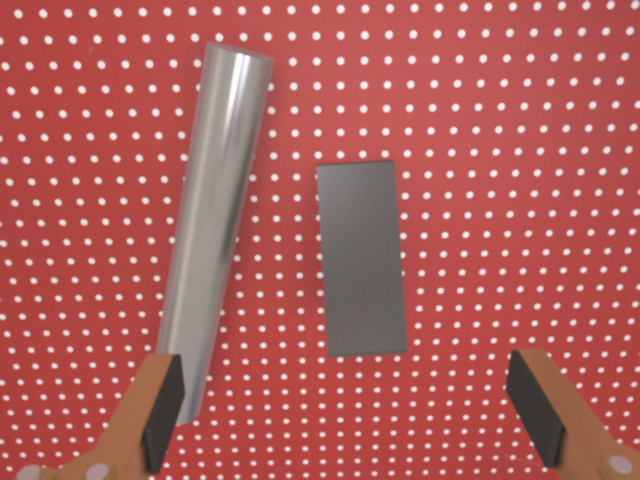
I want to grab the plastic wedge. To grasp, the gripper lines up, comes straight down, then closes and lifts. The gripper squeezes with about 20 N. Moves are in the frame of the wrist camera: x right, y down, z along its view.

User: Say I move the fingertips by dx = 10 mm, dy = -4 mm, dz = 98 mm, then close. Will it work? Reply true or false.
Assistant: true

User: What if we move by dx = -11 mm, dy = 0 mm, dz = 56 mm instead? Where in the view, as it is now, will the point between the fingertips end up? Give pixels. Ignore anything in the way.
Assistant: [312, 338]

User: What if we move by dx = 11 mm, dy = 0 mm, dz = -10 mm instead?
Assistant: [385, 380]

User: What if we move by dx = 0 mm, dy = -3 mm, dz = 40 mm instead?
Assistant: [341, 338]

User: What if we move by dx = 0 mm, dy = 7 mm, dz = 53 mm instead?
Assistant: [339, 357]
